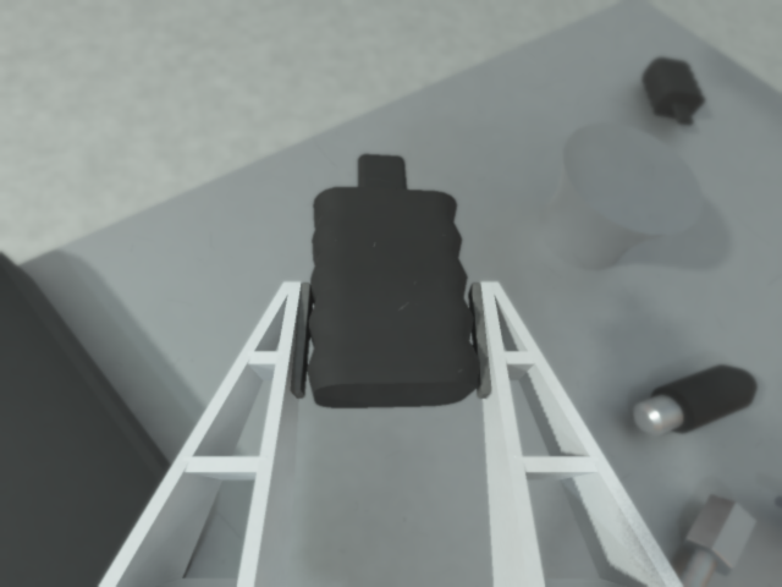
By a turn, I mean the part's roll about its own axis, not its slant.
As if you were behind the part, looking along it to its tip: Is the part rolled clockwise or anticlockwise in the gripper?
clockwise
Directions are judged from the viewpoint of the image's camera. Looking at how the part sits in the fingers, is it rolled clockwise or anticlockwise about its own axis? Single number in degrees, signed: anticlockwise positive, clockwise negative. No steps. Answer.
-7
